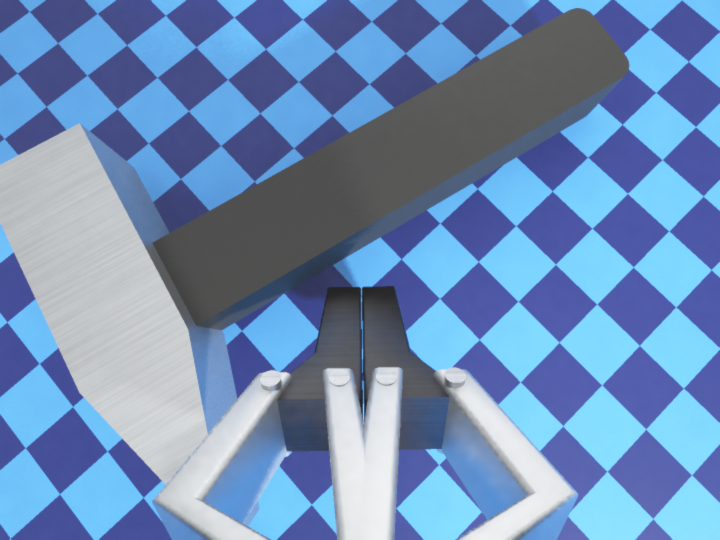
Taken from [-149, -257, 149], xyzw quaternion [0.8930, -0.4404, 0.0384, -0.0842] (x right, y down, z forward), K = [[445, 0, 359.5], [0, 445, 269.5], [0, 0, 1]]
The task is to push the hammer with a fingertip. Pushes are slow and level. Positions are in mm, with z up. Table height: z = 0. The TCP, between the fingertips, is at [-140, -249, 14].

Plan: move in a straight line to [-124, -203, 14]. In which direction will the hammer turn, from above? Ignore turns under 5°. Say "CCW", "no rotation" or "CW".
CCW

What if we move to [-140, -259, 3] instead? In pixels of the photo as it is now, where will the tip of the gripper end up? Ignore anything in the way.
[385, 333]
